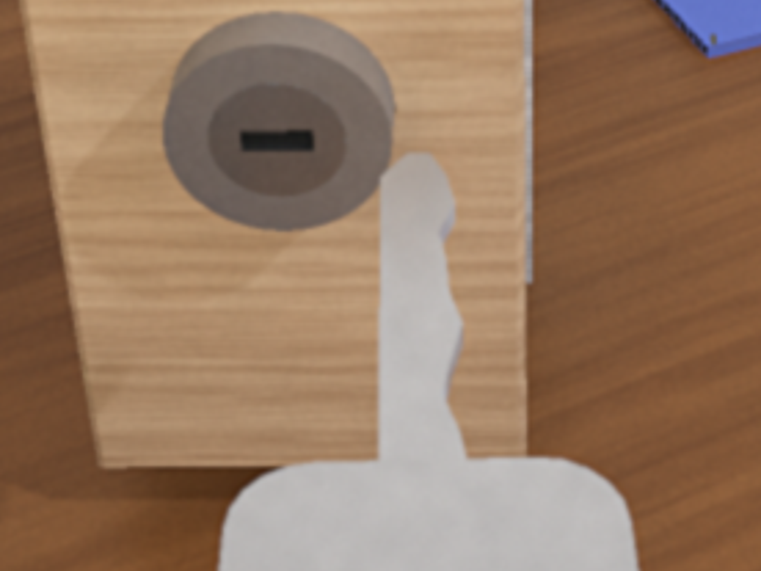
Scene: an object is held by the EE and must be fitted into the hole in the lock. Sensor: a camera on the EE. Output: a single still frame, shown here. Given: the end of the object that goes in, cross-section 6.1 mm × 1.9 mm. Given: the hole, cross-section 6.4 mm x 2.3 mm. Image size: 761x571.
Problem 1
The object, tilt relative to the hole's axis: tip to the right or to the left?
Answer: Left
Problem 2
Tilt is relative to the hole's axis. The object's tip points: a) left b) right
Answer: a
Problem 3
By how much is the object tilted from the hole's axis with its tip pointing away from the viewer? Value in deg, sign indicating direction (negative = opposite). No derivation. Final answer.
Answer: 0
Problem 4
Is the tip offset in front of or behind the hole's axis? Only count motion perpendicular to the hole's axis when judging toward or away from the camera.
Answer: In front
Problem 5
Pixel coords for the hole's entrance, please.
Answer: [277, 140]
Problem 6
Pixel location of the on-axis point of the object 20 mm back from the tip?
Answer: [422, 330]
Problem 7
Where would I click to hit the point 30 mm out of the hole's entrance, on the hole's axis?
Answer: [237, 386]
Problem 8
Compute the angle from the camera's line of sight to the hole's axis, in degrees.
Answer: 37°
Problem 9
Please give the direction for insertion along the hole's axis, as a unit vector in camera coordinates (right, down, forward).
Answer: [0.02, -0.51, 0.86]
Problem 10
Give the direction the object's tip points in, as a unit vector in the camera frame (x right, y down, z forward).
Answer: [-0.02, -0.51, 0.86]
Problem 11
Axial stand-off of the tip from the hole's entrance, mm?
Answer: 9 mm
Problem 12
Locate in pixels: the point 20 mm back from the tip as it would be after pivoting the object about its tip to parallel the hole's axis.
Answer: [410, 331]
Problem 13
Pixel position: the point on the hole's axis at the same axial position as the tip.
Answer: [266, 204]
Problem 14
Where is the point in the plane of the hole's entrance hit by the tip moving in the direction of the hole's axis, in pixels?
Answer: [421, 100]
